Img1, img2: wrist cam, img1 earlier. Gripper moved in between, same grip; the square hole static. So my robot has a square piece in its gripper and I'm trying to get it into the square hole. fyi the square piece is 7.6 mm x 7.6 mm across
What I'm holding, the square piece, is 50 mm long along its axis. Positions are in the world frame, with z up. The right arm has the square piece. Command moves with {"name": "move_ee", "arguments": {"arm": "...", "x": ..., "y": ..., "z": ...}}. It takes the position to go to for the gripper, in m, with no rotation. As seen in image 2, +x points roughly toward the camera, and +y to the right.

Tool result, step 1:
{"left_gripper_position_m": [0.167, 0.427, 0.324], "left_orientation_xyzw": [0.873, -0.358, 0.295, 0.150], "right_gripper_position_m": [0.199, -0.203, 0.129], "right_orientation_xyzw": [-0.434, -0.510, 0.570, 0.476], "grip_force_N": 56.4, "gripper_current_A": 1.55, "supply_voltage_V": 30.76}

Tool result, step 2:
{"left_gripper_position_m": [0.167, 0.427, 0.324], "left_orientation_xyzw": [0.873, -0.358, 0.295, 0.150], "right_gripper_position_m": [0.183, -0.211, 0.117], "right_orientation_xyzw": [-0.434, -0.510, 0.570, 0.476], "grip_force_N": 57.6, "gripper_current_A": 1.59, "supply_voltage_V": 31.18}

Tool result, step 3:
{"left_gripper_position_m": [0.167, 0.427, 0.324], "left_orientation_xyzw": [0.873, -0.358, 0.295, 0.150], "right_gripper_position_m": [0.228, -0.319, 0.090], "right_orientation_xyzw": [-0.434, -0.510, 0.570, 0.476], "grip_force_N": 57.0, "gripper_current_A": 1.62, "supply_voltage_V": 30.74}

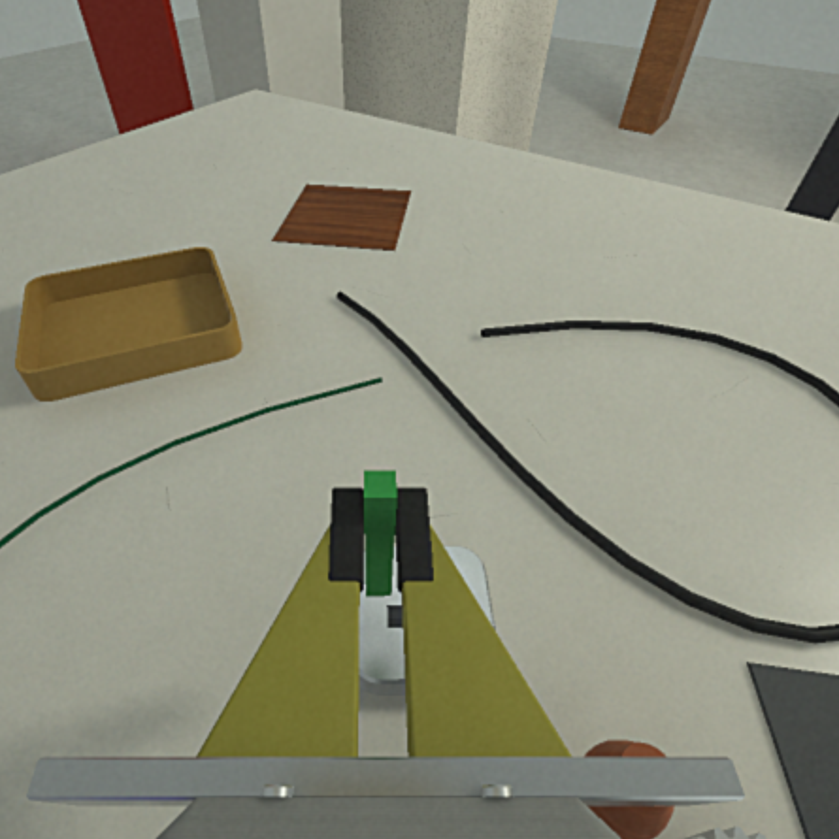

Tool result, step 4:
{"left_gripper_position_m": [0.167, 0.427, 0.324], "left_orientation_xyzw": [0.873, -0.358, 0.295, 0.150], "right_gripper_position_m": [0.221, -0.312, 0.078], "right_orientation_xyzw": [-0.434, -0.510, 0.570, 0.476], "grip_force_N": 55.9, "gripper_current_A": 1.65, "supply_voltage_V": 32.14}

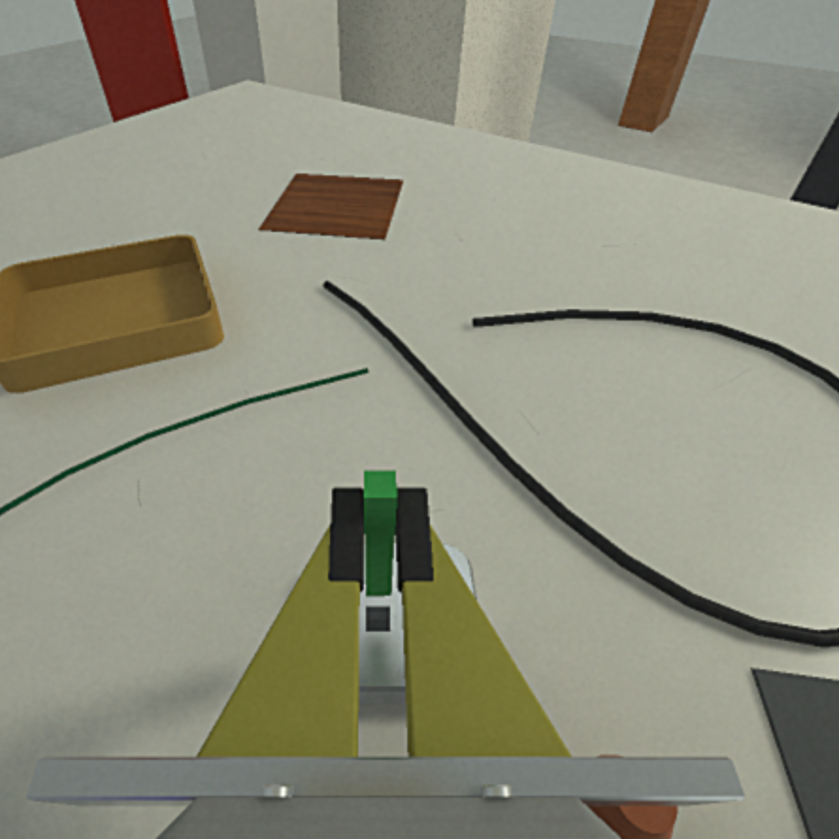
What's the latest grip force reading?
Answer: 55.9 N

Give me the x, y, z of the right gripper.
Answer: [0.221, -0.312, 0.078]

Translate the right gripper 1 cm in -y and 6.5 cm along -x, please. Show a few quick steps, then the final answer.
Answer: Now at [0.221, -0.312, 0.078]
Move by [-0.065, -0.010, 0.000]
x: 0.221 - 0.065 = 0.156
y: -0.312 - 0.010 = -0.322
z: 0.078 + 0.000 = 0.078
Answer: {"name": "move_ee", "arguments": {"arm": "right", "x": 0.156, "y": -0.322, "z": 0.078}}

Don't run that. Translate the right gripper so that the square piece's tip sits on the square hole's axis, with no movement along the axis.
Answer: {"name": "move_ee", "arguments": {"arm": "right", "x": 0.221, "y": -0.312, "z": 0.078}}
